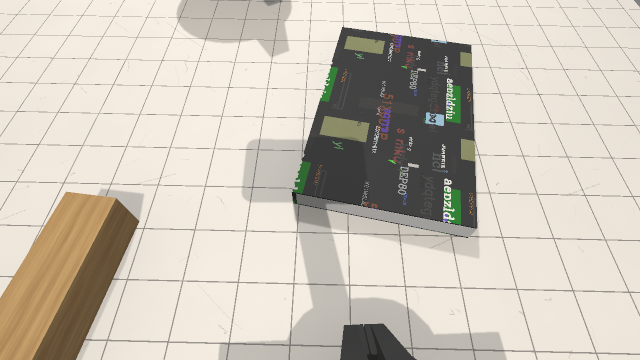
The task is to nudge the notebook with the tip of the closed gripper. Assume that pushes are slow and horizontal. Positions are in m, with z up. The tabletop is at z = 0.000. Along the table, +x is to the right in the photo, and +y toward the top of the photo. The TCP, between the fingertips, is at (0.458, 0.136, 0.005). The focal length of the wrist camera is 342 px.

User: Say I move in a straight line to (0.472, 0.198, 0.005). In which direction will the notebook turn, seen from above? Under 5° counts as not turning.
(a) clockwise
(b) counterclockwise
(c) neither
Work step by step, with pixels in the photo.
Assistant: The push goes from (363, 334) to (382, 193).
In the photo, it goes mostly up.
The center of mass is at (393, 113).
The push's line passes through the center of mass.
Pushing up, through the center of mass, slides it with almost no turn.
Answer: c
